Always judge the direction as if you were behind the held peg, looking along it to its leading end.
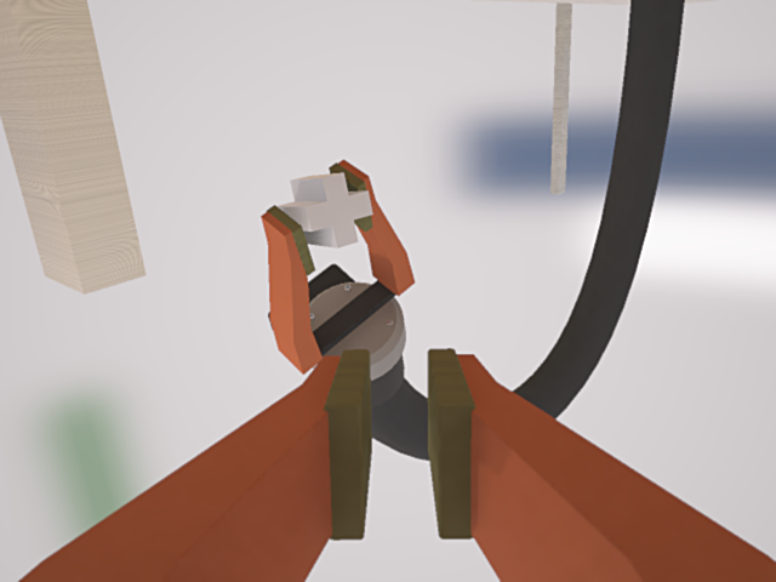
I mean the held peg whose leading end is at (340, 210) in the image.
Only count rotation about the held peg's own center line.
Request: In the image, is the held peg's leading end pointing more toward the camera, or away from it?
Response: Toward

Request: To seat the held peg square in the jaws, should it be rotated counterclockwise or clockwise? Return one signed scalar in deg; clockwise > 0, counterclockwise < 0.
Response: 19
